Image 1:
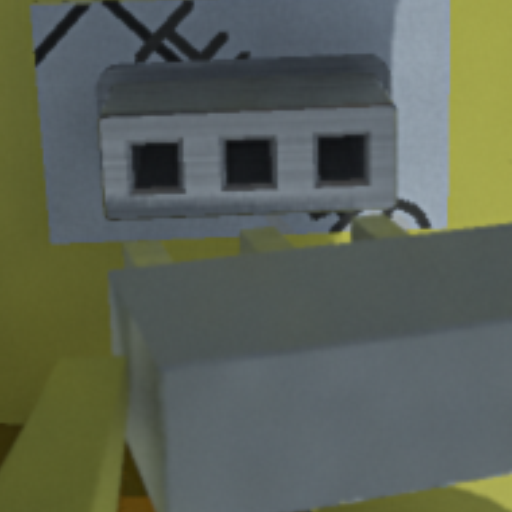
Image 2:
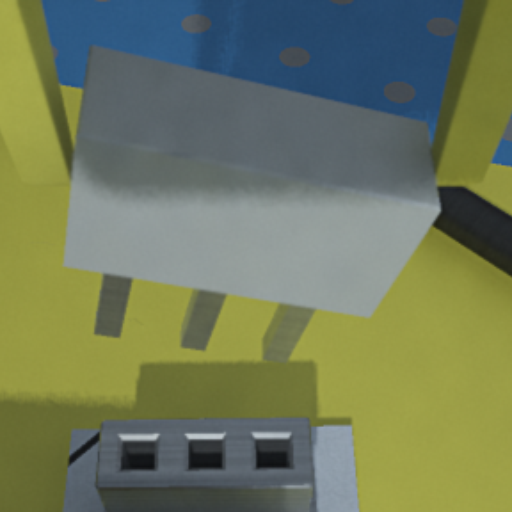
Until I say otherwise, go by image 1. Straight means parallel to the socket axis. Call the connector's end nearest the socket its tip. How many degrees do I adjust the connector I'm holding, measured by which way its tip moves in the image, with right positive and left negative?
15°
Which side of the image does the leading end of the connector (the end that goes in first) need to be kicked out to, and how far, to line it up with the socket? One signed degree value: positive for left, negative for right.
-15°
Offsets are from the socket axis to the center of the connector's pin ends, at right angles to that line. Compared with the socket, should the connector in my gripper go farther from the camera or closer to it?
It should go farther from the camera.
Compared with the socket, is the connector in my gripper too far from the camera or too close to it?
It's too close to the camera.
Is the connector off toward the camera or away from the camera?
toward the camera
